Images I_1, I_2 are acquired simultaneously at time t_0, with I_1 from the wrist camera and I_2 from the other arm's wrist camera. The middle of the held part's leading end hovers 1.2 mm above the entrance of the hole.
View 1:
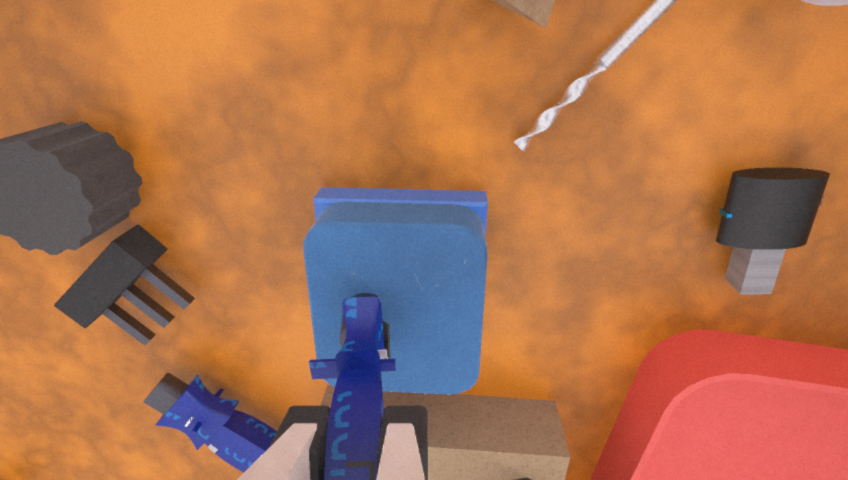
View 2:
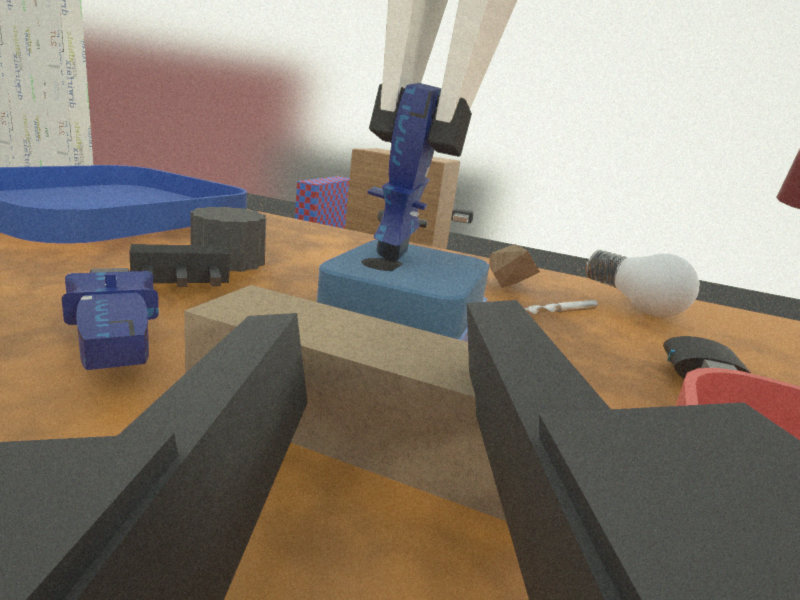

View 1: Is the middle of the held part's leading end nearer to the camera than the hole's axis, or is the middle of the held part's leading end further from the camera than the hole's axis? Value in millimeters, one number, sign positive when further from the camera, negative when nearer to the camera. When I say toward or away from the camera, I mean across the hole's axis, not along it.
-11.0
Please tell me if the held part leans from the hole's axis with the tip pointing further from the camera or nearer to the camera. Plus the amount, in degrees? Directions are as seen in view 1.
7° nearer
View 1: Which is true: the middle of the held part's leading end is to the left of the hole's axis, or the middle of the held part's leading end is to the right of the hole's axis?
left
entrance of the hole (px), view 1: [372, 340]
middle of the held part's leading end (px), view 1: [365, 309]
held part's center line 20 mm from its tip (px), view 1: [362, 365]
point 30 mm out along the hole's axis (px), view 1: [352, 420]
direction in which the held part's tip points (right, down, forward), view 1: [-0.06, -0.56, 0.82]
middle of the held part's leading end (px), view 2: [393, 253]
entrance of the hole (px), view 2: [384, 264]
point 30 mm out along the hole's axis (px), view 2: [394, 175]
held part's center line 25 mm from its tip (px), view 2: [406, 187]
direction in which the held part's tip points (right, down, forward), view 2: [-0.18, 0.85, 0.49]
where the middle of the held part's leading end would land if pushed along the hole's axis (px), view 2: [392, 256]
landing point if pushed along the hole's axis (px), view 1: [366, 306]
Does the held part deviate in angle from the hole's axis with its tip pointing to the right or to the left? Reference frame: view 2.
left
